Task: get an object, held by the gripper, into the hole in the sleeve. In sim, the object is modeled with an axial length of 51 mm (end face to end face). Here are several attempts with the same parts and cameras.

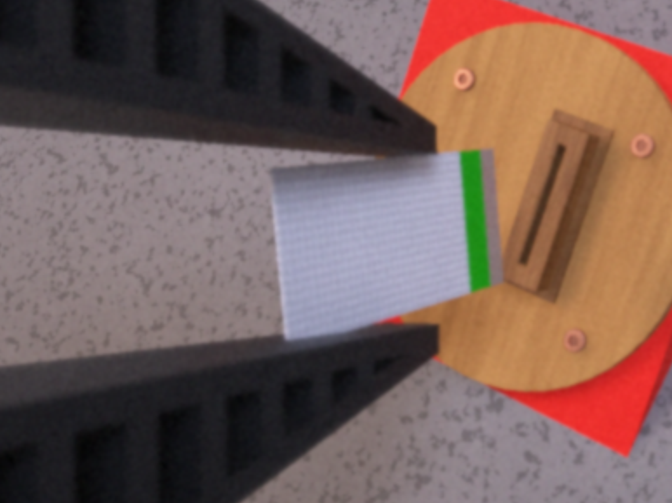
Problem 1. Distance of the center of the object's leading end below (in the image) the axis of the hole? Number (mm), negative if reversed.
2.1

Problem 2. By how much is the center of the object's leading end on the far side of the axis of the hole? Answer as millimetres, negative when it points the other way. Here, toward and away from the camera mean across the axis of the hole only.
-2.3

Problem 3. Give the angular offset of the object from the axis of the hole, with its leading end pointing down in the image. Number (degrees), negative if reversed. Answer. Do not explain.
-7

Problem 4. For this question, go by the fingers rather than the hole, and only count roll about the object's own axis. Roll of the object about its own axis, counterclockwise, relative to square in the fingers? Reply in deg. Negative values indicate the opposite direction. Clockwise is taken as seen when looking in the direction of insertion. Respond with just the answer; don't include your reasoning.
0
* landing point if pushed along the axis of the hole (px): (552, 217)

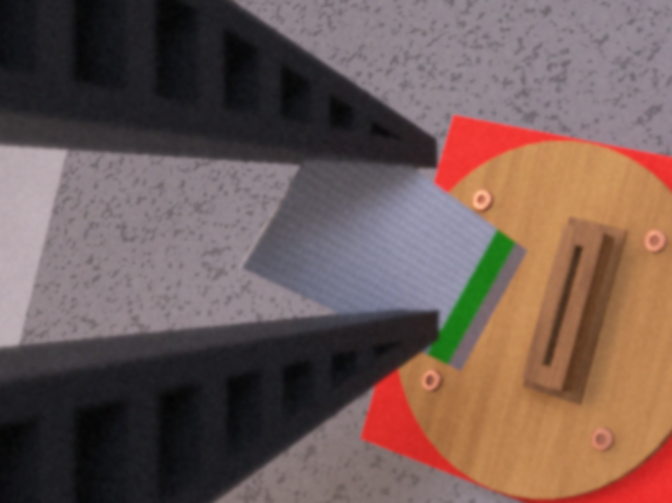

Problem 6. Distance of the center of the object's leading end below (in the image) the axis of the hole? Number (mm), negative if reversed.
3.3

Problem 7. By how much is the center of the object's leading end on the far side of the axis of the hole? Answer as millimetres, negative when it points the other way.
-3.1

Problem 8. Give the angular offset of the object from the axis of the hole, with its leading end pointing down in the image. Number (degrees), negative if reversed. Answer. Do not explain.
11

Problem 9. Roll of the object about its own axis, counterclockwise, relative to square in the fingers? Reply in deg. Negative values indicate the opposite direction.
-22
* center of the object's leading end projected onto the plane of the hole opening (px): (572, 325)

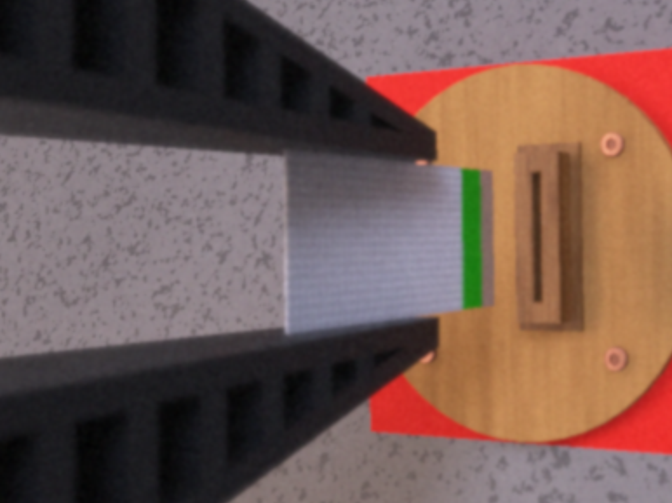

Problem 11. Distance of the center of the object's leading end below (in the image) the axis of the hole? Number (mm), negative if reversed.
0.0

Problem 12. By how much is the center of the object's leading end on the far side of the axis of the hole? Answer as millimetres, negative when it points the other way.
0.0

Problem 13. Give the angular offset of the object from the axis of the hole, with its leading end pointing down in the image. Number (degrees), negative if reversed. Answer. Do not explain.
0

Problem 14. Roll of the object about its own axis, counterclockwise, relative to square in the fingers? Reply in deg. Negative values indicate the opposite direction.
0
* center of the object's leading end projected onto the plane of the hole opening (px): (536, 237)

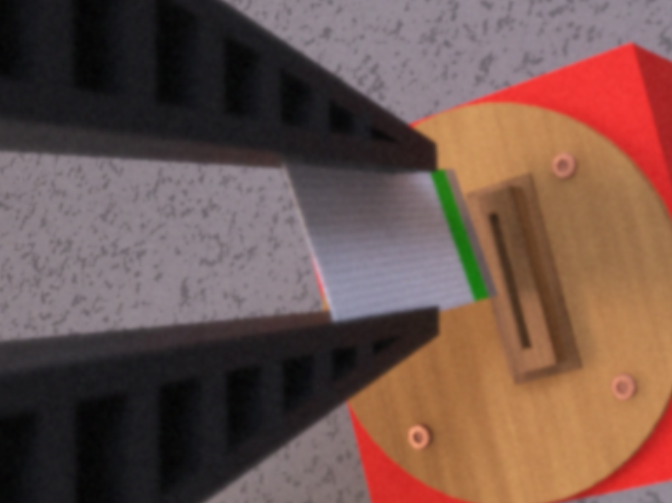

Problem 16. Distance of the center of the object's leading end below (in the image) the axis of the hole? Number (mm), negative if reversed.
-8.8

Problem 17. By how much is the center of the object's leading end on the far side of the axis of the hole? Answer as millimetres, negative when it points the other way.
4.4

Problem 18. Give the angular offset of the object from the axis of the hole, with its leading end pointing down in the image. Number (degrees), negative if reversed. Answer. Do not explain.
-2

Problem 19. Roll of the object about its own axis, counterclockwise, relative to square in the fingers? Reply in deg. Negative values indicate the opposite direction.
19
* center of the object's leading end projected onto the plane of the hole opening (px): (482, 232)

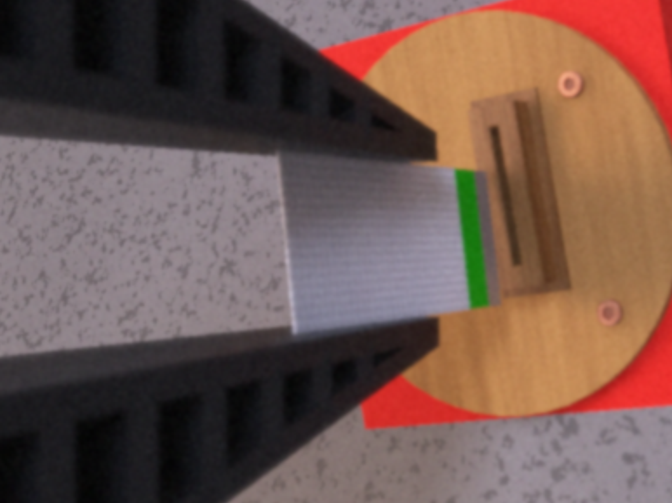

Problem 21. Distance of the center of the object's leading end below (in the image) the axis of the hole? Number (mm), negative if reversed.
6.6

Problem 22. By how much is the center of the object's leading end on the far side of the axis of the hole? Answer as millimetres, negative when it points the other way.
2.8

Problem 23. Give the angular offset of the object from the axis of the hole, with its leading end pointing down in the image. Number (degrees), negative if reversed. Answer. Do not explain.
5

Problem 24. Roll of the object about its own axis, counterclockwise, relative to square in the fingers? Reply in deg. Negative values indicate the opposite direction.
7
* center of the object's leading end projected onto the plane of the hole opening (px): (497, 236)

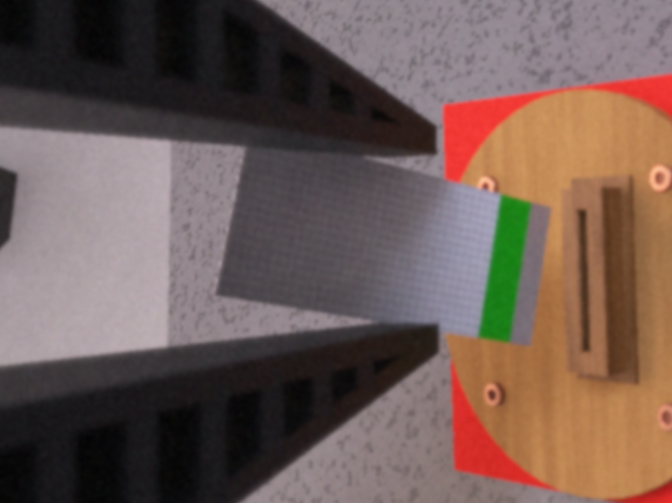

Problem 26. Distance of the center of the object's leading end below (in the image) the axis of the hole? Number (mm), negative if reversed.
-1.6

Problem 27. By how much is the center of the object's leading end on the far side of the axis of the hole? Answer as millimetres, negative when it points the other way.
1.0

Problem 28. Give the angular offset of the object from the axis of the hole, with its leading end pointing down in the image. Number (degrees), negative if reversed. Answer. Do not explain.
15

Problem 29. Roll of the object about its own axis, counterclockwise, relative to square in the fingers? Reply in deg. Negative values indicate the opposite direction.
1
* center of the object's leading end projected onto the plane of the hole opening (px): (578, 272)

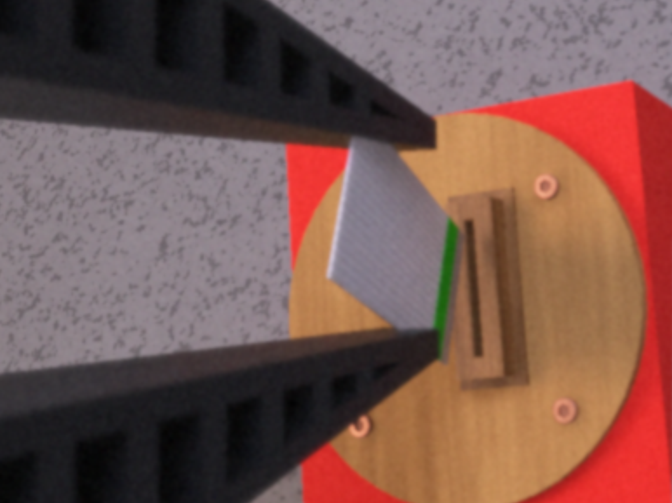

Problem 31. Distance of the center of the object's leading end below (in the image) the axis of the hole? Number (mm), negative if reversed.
2.0

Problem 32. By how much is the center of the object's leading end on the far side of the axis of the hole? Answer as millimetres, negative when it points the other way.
0.4

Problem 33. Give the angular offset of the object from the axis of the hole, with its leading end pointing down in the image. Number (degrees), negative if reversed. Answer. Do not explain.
15

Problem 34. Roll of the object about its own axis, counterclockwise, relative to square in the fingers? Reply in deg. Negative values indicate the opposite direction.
-3
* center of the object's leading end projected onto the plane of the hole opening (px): (470, 299)
